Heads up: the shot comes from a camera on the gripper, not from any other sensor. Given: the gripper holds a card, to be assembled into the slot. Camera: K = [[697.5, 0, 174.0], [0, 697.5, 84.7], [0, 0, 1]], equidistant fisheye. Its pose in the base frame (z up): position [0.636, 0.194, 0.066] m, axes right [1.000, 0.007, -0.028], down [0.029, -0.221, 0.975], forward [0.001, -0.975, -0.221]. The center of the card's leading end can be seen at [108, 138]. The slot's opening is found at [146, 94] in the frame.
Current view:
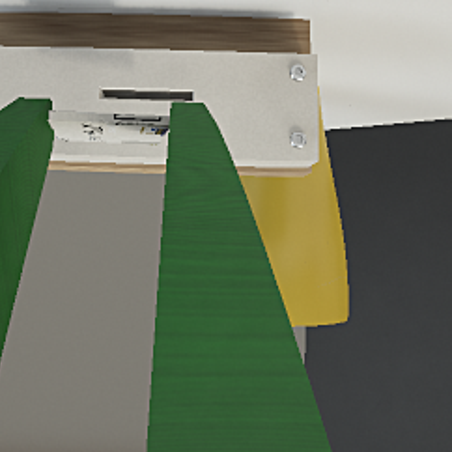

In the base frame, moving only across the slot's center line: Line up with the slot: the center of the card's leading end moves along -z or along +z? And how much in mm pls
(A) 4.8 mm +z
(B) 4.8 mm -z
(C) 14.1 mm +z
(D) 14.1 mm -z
D

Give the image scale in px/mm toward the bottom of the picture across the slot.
3.7

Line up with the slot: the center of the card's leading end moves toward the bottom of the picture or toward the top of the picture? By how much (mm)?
13.9 mm up

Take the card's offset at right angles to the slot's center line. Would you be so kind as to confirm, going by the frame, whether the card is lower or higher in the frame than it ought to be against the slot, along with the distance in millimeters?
Lower, 13.9 mm

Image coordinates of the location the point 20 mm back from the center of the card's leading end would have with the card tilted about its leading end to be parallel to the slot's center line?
[99, 124]

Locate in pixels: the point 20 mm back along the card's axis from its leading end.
[109, 126]

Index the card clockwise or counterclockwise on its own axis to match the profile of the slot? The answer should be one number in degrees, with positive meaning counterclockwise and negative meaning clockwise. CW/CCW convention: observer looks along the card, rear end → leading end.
0

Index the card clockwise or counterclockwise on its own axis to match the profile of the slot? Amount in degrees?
0°

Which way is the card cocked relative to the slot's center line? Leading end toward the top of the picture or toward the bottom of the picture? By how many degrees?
1° up

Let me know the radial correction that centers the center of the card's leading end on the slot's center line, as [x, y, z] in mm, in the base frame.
[7.9, 0.1, -14.1]

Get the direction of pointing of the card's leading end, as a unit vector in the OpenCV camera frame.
[-0.10, 0.20, 0.98]

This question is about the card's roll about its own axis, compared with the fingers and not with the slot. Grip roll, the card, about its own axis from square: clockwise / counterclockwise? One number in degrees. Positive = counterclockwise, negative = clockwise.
0

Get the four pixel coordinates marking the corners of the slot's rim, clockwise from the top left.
[101, 88], [192, 91], [192, 100], [100, 97]

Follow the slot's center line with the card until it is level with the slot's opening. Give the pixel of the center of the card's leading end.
[114, 146]

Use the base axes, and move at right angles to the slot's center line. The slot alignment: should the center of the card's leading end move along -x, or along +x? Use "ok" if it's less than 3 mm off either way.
+x

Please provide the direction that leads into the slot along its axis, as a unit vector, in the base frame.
[0.01, -1.00, 0.00]

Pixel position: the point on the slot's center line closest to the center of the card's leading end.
[144, 81]

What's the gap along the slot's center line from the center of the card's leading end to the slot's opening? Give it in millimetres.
Unclear from nearly end-on: about 4 to 23 mm. A side view would settle it.
